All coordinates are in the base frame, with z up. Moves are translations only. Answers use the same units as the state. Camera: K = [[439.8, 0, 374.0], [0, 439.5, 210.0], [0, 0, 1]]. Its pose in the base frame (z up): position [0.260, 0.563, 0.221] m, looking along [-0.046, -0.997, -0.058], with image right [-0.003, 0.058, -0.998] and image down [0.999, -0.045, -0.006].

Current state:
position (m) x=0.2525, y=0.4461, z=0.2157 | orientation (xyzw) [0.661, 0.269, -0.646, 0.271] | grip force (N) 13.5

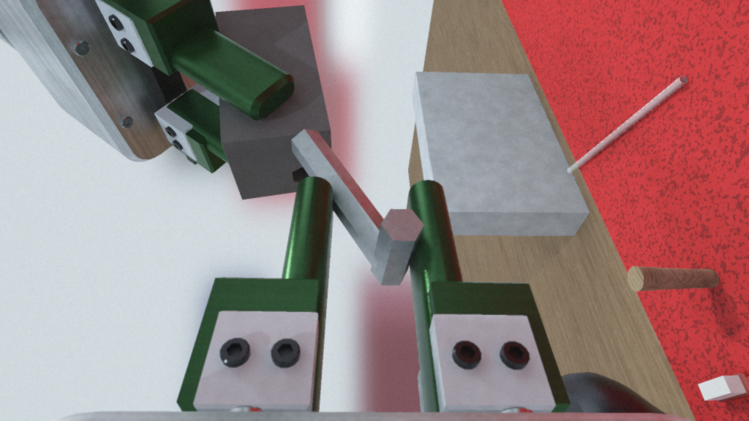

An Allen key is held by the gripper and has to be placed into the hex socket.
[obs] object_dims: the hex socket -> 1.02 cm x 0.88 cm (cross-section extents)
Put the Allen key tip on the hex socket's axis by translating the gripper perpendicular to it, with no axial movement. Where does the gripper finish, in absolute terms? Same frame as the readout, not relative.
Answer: x=0.2630, y=0.4272, z=0.2163
